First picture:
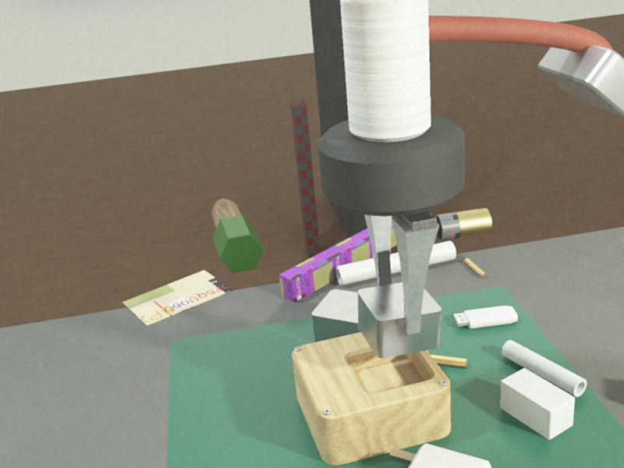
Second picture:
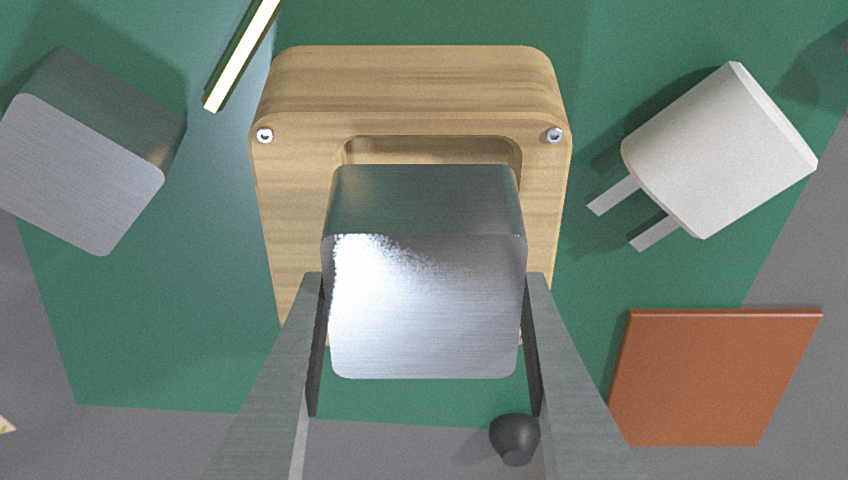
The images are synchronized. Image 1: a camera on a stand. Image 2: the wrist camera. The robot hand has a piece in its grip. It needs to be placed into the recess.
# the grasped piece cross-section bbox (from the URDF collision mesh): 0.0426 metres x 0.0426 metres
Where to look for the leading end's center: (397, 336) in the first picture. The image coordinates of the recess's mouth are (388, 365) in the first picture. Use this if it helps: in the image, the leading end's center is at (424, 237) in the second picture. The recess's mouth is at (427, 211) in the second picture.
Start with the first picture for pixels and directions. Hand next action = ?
Tilt the piece's rear end 3 deg left, pivoting on its leading end. Move the piece 7.2 mm left and 3.5 mm closer to the camera. Then push it straight in.
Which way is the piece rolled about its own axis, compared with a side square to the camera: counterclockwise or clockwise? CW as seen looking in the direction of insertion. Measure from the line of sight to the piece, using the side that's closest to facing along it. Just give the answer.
Counterclockwise
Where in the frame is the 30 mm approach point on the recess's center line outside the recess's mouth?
(386, 326)
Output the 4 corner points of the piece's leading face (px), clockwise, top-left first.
(356, 325), (415, 314), (441, 347), (377, 359)
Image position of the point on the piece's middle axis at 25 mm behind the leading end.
(398, 302)
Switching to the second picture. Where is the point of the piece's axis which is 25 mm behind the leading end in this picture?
(423, 306)
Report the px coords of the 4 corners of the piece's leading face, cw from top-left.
(331, 163), (516, 163), (504, 301), (343, 301)
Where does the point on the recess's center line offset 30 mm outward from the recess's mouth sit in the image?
(427, 288)
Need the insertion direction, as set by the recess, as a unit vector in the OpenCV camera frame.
[0.00, -0.65, 0.76]
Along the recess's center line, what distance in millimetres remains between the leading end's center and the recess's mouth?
20.3 mm
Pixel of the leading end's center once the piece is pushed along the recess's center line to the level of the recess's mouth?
(424, 188)
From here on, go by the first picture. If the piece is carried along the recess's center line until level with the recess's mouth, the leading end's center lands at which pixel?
(399, 361)
